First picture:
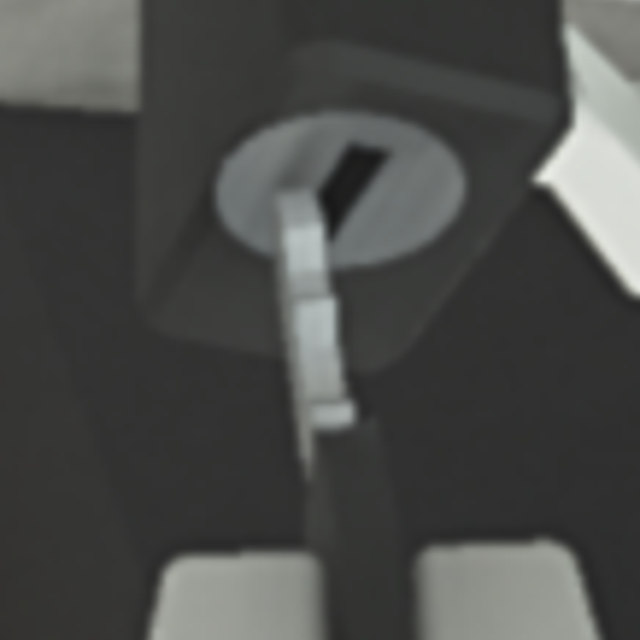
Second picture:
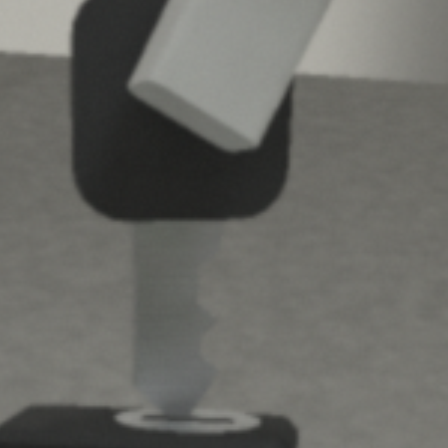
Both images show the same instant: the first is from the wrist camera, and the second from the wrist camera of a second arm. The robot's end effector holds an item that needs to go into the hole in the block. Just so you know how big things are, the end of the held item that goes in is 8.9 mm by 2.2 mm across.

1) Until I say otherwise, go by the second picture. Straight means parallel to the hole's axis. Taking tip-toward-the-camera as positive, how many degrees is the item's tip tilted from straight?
-6.1 degrees

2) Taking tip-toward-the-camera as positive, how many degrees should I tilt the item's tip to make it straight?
6.1 degrees

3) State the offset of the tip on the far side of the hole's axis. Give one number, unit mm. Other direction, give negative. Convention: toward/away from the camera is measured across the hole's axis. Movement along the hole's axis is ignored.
2.7

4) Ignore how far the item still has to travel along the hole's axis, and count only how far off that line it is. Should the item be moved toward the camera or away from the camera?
toward the camera

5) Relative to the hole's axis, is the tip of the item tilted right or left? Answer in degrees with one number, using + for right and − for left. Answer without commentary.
0.7

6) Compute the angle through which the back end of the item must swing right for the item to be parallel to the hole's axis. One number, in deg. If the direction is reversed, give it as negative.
0.7

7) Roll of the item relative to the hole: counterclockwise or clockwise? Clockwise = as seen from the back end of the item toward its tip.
Counterclockwise

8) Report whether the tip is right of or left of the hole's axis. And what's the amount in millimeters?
1.3 mm left

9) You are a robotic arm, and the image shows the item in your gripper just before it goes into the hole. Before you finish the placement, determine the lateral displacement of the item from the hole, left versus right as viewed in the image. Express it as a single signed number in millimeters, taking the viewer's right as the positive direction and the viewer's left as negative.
-1.3 mm

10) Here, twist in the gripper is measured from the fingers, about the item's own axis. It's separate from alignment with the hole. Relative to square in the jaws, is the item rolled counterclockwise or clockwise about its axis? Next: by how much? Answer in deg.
4.2° clockwise

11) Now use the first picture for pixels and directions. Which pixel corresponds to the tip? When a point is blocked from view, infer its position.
(291, 203)

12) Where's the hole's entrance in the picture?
(340, 193)

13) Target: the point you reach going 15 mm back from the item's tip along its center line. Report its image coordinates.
(324, 416)

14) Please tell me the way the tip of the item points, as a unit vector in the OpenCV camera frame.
[-0.14, -0.88, 0.46]

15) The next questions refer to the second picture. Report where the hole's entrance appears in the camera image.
(187, 419)

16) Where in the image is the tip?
(175, 412)

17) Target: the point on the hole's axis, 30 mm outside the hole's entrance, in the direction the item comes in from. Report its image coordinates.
(199, 106)

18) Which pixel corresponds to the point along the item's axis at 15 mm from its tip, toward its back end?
(178, 265)

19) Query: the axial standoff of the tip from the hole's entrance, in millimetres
0.3

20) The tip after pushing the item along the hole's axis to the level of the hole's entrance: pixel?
(175, 415)

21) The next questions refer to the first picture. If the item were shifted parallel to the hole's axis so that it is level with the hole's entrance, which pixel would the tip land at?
(291, 199)

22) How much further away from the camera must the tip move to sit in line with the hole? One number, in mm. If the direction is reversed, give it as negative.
-0.4
